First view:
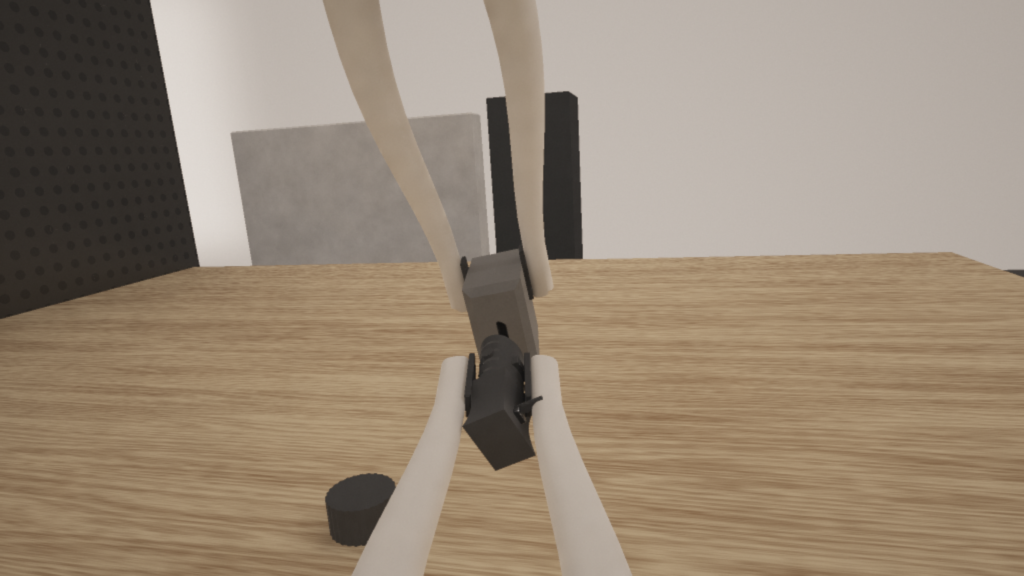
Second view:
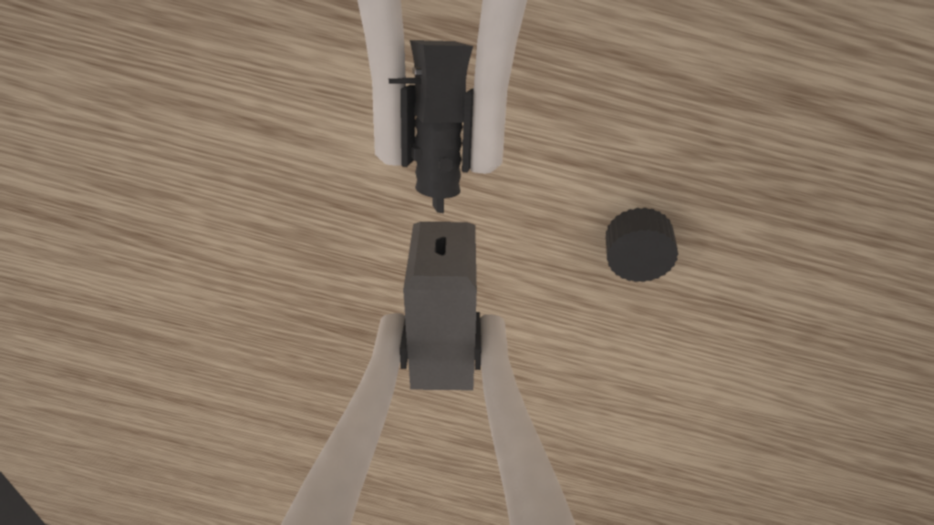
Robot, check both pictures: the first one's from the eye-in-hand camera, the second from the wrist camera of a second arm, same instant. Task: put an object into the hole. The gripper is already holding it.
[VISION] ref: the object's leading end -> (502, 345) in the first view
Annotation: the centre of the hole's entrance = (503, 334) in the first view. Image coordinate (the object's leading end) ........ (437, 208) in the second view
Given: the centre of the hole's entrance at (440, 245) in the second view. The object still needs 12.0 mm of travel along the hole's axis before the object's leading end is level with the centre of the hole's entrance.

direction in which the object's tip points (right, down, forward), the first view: [0.01, -0.49, 0.87]
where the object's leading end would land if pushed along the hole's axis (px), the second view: (438, 249)
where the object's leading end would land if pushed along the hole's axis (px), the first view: (504, 329)
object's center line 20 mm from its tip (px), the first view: (501, 391)
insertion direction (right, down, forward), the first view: [0.02, -0.32, 0.95]
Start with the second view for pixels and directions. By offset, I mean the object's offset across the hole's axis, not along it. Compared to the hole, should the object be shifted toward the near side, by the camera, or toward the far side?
Toward the far side, 1.5 mm.
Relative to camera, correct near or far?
Far
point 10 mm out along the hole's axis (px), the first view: (502, 348)
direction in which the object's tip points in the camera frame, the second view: [-0.04, 0.90, 0.44]
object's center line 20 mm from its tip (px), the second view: (438, 126)
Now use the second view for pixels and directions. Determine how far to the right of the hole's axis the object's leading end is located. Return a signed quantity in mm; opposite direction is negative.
-0.6
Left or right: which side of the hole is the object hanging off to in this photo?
left
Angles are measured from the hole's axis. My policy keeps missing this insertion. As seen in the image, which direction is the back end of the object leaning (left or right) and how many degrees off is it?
Right, 1.9 degrees
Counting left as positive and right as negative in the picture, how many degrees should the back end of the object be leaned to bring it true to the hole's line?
1.9°
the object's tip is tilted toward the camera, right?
yes
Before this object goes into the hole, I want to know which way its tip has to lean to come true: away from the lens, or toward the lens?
Away from the lens
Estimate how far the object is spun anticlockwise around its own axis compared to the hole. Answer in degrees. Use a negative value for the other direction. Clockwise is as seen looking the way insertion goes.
+15.7
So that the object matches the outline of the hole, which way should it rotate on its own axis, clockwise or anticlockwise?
clockwise
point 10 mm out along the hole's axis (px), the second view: (440, 212)
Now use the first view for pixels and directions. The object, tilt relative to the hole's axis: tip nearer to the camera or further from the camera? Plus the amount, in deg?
nearer, 10.6°
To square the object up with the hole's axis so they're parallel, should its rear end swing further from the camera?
no
